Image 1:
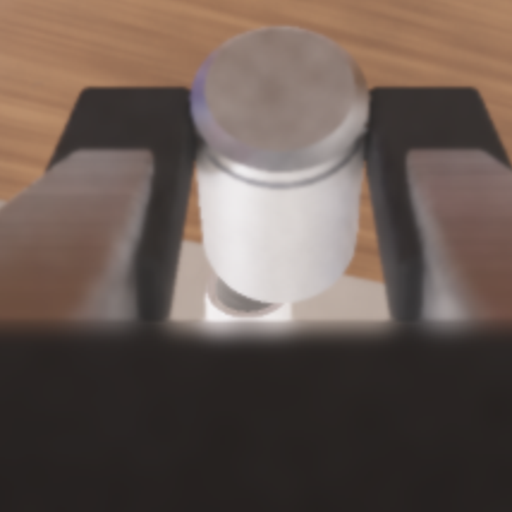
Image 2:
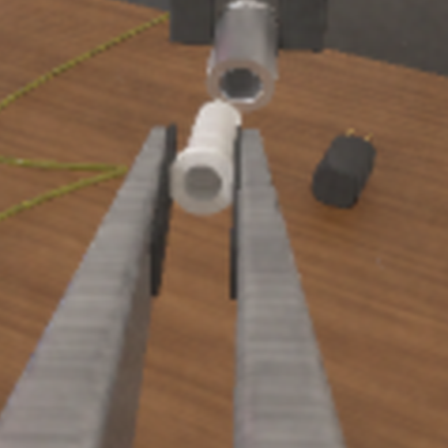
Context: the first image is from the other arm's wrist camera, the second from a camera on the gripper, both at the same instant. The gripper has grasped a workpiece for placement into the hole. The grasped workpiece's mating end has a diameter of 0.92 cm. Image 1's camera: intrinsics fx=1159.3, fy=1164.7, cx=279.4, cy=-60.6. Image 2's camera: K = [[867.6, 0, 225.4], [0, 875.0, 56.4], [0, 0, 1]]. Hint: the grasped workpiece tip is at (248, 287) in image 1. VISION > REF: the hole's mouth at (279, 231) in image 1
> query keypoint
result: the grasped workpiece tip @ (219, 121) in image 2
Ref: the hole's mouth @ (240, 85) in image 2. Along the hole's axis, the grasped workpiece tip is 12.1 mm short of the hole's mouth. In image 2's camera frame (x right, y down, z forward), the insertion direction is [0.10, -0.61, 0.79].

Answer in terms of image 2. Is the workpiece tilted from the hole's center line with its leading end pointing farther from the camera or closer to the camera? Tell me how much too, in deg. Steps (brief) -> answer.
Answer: Leading end at (219, 121)
20 mm back along its center line: (208, 161)
If it were straight, that would be at (208, 192)
The difference has a component of 25.5 px closer to the camera
At about 3.71 px/mm, that's 25.5 / 3.71 = 6.9 mm
Its rear end leans asin(6.9 / 20) = 20° that way, so its leading end points farther from the camera
Final answer: Farther, 20°
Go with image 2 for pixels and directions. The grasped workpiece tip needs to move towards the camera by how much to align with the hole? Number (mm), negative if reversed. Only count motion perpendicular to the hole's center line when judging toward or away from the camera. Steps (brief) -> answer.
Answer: Image 2: leading end at (219, 121), hole at (240, 85)
Image 1: leading end at (248, 287), hole at (279, 231)
Let g be the gap along the axis, d the offset away from image 2's camera, and s the offset to the right in image 2
s ≈ -3.4 mm
In image 2 it looks 8.1 mm out along the axis: 0.64 g + 0.77 d + 0.01 s = 8.1
In image 1 it looks 5.9 mm out along the axis: 0.49 g - 0.87 d - 0.1 s = 5.9
Solving: g = 12.2 mm, d = 0.5 mm
Final answer: 0.5
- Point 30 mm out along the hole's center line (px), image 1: (279, 359)
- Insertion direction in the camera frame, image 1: [0.00, -0.69, -0.73]
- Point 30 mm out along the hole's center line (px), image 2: (226, 185)
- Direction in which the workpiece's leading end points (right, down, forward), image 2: [0.10, -0.30, 0.95]
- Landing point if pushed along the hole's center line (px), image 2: (224, 84)
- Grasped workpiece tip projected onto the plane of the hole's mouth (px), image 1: (246, 230)
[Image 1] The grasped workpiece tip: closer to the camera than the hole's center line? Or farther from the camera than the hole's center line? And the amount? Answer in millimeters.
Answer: Farther, 0.2 mm
